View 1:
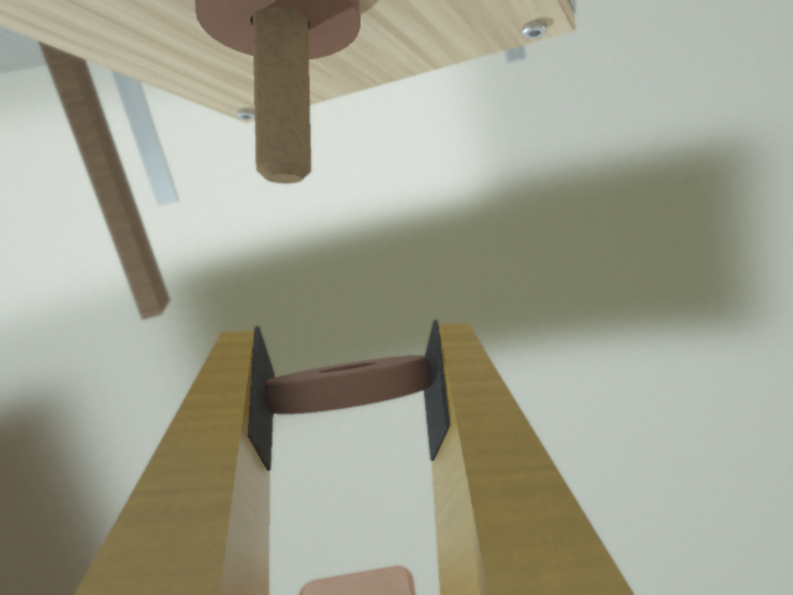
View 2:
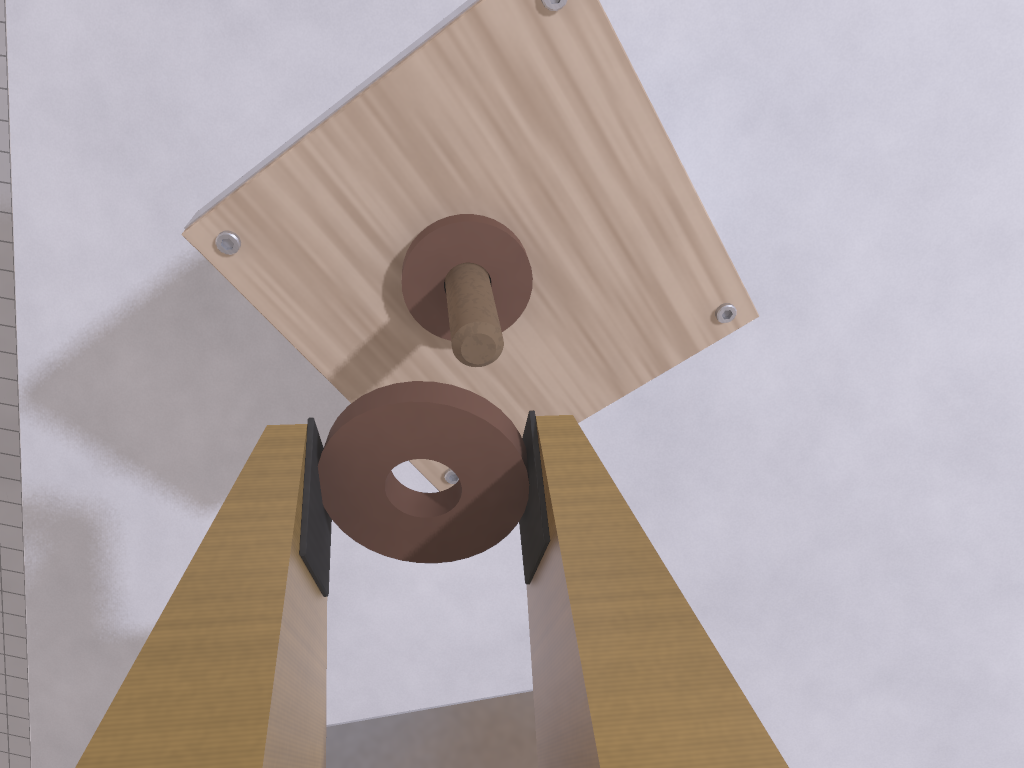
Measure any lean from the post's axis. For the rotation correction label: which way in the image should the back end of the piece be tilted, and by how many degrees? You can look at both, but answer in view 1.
Left, 7°
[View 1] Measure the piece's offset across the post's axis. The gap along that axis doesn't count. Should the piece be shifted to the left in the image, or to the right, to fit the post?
It should be shifted to the left.
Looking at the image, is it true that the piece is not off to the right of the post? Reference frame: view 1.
No
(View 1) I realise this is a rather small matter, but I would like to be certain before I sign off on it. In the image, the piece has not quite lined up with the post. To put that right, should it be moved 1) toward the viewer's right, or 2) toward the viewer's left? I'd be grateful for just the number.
2
